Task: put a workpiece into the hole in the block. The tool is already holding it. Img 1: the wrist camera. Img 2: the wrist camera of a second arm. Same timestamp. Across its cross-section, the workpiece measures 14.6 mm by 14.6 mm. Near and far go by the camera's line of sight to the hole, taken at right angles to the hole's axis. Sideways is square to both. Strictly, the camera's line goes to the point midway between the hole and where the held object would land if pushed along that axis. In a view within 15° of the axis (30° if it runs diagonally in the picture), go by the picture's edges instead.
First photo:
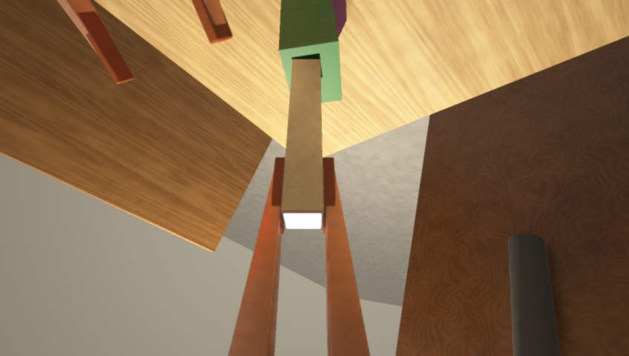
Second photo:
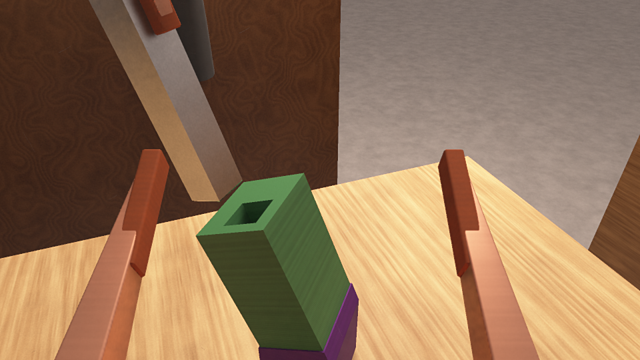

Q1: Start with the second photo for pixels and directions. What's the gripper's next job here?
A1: Twist the workpiece 8 deg counterclockwise, as seen from its back end. Move the workpiece 7.0 mm right and 6.7 mm to the far side. Then slide it straight in.

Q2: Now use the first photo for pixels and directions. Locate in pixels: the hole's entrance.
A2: (307, 67)

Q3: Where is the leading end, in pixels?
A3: (306, 70)

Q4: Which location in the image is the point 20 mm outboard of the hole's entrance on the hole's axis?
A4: (308, 89)

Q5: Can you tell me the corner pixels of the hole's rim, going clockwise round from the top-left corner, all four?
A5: (291, 57), (319, 53), (322, 77), (296, 81)

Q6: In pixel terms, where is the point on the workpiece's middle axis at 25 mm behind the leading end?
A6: (306, 102)

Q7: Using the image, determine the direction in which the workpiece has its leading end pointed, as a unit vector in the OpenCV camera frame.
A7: [0.00, -0.84, 0.54]

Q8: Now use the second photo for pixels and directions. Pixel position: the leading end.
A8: (218, 191)

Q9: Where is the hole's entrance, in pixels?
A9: (248, 212)

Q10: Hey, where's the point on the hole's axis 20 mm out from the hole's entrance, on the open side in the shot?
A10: (228, 172)

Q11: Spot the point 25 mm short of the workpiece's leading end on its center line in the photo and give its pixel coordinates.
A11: (190, 134)

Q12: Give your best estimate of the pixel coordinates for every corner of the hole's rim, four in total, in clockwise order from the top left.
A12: (242, 203), (273, 199), (255, 222), (223, 226)

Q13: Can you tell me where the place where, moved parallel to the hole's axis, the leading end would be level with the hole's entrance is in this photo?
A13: (236, 226)

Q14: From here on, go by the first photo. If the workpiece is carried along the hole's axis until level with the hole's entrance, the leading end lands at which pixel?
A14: (306, 52)
